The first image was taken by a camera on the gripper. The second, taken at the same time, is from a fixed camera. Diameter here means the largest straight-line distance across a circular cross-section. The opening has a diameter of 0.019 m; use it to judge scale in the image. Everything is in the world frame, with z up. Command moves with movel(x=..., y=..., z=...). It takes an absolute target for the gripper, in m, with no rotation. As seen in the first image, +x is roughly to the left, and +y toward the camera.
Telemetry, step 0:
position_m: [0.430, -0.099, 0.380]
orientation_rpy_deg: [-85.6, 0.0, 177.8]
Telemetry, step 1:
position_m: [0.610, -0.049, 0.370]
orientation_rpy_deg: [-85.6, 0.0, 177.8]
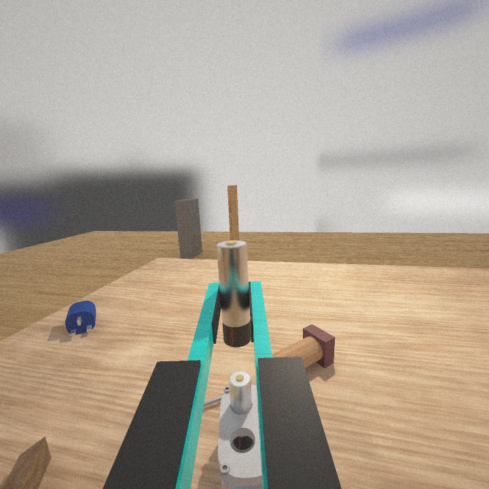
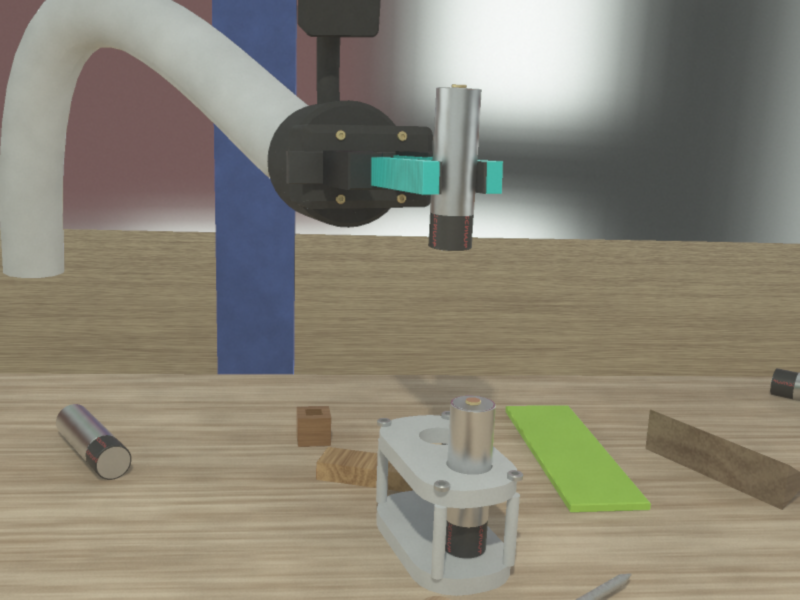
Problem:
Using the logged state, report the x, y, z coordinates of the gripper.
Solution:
[0.610, -0.049, 0.370]

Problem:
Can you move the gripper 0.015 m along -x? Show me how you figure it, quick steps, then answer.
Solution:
Now at [0.610, -0.049, 0.370]
Move by [-0.015, 0.000, 0.000]
x: 0.610 - 0.015 = 0.595
y: -0.049 + 0.000 = -0.049
z: 0.370 + 0.000 = 0.370
Answer: movel(x=0.595, y=-0.049, z=0.370)

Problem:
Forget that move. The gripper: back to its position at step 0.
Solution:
movel(x=0.430, y=-0.099, z=0.380)
